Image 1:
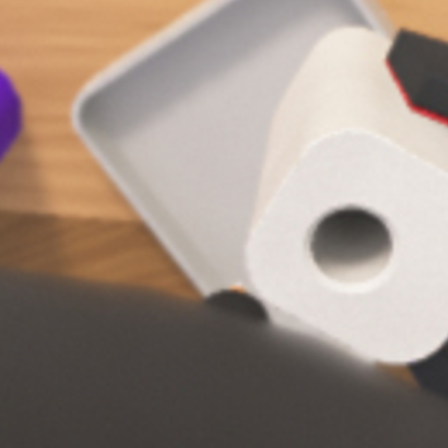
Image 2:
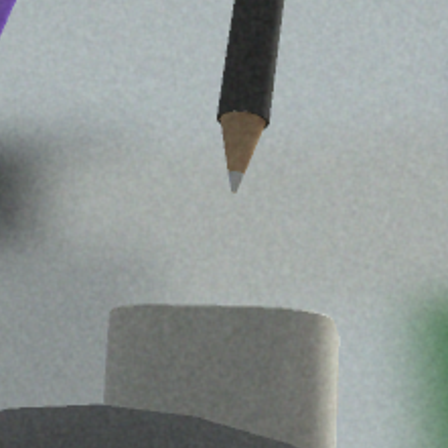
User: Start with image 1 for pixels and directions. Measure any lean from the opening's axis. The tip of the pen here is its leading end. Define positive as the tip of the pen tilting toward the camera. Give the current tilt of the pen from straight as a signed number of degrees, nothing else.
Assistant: -3
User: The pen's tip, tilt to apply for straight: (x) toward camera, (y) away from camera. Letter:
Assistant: x
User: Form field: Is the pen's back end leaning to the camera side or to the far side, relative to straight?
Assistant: The back end leans 3° to the camera side.
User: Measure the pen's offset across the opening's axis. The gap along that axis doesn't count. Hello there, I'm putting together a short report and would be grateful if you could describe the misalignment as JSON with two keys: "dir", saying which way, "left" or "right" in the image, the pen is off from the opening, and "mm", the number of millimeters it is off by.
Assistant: {"dir": "left", "mm": 14.4}
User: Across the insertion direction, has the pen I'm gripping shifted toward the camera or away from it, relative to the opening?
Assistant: It has shifted toward the camera.
